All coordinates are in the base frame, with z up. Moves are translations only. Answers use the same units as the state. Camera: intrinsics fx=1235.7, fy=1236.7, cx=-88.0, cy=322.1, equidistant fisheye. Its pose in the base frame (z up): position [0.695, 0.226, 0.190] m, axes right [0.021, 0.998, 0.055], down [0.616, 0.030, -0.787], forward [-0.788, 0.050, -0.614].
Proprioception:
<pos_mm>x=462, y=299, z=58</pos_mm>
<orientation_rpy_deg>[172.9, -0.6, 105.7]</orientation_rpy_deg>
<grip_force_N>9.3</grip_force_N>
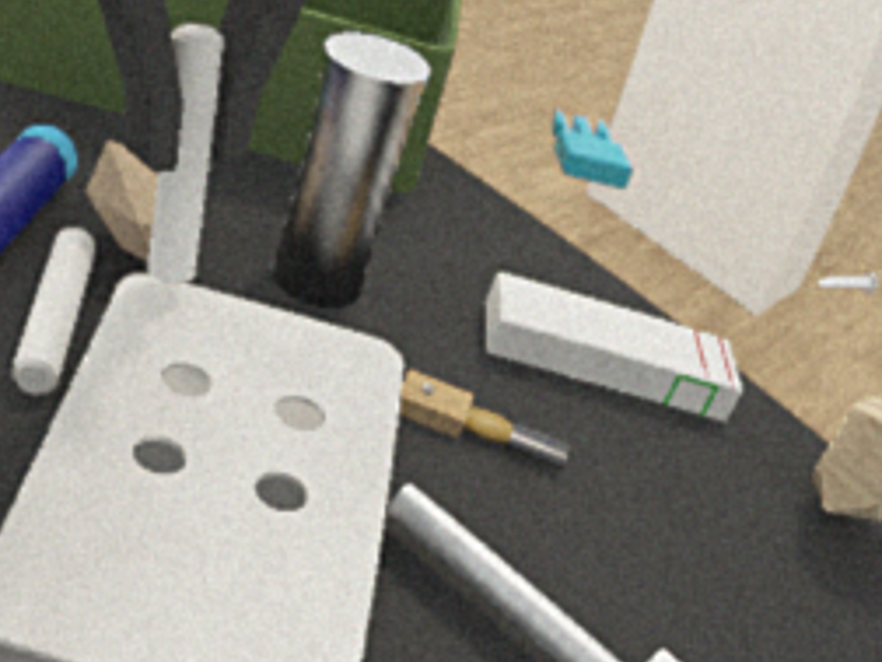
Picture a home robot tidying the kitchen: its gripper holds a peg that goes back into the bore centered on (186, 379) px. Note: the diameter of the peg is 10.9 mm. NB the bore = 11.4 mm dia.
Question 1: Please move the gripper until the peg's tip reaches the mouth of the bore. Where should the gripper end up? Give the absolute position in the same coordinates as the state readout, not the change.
x=494, y=297, z=54
